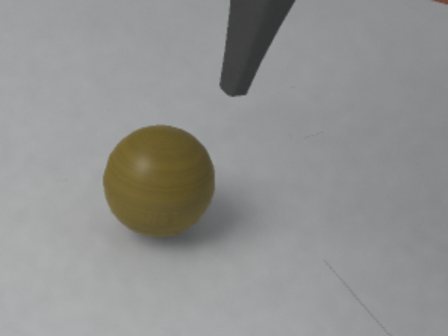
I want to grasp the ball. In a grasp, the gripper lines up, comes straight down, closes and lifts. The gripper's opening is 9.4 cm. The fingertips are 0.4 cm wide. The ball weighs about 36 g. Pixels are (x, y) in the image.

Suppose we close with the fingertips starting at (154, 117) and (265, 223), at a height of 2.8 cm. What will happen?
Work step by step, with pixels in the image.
Way in: clear.
The fingers overlap it by 1.0 cm from their tips.
They meet a corner or a slope.
That's too steep for friction to hold.
Answer: It slips out as the fingers close.
